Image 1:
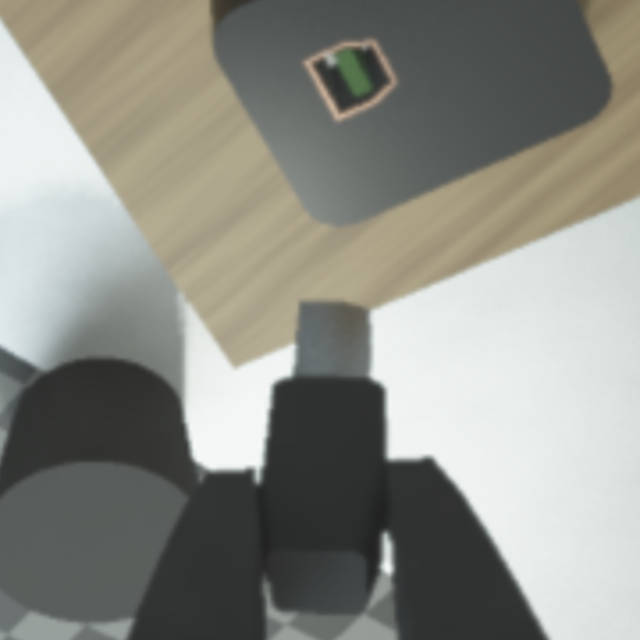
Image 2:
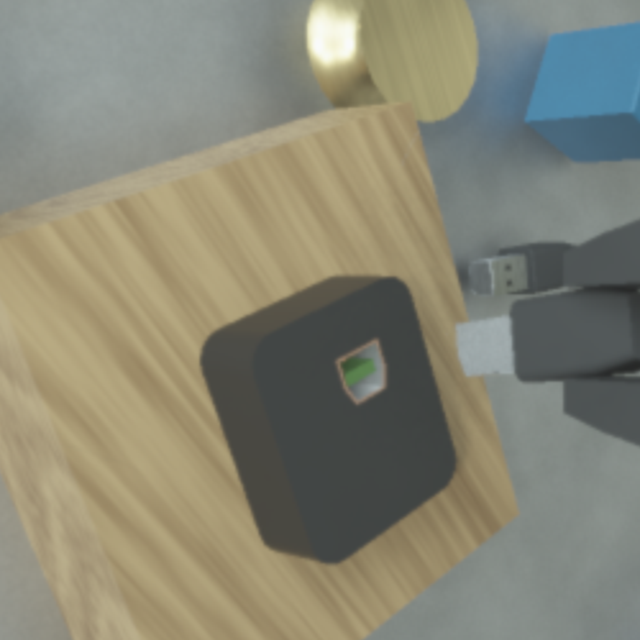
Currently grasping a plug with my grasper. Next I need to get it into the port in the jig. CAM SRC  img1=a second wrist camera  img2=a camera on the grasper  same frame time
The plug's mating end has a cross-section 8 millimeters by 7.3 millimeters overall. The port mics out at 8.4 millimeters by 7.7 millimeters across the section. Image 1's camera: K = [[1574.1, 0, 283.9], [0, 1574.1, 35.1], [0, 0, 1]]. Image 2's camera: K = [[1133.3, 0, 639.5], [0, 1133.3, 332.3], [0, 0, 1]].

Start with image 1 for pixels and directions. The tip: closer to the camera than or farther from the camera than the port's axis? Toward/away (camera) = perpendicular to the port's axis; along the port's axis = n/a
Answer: Farther
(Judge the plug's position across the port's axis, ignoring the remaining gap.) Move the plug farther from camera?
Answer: No
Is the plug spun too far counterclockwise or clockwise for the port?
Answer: Clockwise
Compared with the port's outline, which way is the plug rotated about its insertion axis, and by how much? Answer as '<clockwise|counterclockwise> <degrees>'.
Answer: clockwise 22.7
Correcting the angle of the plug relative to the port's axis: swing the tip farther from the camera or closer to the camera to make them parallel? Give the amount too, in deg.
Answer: 2.1° farther
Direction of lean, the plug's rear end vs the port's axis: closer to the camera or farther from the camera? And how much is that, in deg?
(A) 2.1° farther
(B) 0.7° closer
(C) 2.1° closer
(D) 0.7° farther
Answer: A
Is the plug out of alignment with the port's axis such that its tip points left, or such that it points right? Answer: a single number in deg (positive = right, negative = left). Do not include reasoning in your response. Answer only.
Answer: 8.9
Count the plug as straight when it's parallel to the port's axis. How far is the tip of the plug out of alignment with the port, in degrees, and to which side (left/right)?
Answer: 8.9 degrees, right
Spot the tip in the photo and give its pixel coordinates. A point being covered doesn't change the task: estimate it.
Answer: (337, 328)
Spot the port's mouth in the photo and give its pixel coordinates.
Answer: (353, 76)
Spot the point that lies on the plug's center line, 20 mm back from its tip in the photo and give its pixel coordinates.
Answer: (325, 478)
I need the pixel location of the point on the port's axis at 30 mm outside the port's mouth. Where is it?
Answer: (384, 223)
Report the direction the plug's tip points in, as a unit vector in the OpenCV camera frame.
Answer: [0.08, -0.53, 0.84]
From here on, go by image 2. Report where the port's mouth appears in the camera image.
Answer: (363, 373)
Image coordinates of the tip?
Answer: (477, 350)
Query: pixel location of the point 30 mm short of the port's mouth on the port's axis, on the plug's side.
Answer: (496, 385)
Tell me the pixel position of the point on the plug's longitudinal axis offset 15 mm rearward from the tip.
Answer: (554, 339)
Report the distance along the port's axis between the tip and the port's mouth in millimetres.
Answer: 34.6 mm
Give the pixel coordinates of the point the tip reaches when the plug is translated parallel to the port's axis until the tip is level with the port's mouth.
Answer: (320, 339)
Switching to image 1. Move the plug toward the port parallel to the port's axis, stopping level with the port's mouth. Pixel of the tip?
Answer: (309, 145)
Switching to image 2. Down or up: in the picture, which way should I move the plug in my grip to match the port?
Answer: down
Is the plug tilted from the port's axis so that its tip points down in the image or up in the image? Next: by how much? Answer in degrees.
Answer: 8.4° down
